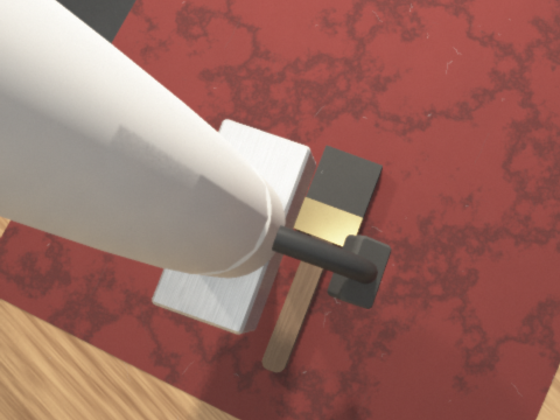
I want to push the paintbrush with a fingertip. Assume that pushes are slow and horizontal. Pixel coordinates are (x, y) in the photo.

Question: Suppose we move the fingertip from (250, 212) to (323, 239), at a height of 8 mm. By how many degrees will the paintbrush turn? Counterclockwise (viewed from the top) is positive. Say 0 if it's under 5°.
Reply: 0
